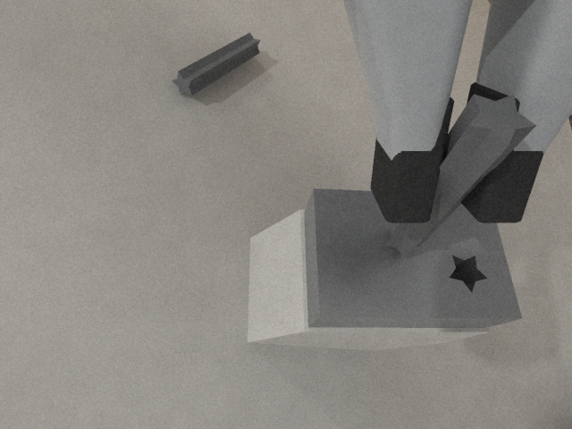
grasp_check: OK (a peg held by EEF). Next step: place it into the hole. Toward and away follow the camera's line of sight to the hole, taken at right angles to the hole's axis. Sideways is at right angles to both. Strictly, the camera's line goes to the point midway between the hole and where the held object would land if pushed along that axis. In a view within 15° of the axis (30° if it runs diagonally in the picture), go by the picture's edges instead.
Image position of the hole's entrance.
[467, 271]
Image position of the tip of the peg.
[401, 240]
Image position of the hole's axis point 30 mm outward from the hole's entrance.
[543, 232]
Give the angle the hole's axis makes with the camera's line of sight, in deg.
36
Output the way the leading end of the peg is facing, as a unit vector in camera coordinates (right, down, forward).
[0.00, 0.41, 0.91]
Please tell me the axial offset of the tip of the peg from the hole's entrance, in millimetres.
1.9
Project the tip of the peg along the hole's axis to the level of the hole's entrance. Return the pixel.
[399, 242]
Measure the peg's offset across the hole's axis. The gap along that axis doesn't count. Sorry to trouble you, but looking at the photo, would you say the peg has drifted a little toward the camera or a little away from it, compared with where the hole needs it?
toward
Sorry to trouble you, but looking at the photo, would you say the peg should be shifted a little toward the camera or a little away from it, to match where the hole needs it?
away
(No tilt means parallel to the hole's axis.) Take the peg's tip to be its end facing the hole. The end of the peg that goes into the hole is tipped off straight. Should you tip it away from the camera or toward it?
toward
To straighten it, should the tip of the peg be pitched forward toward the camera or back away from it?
The tip should be pitched forward toward the camera.
